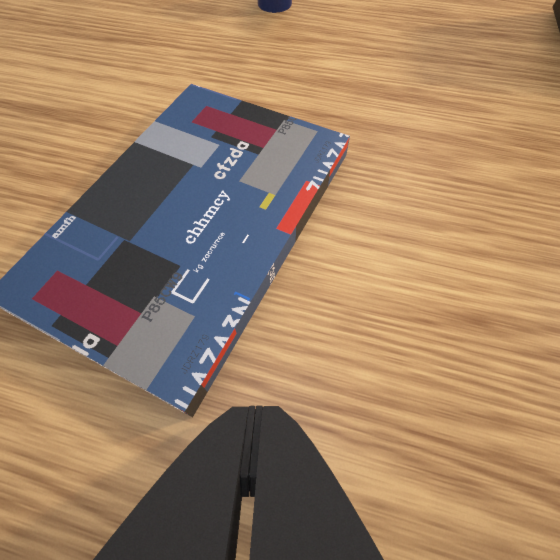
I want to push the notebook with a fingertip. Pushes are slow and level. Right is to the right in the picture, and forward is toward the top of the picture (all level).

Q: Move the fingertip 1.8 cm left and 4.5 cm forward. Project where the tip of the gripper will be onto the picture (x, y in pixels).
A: (214, 300)

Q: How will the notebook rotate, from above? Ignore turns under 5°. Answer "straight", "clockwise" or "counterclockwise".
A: clockwise
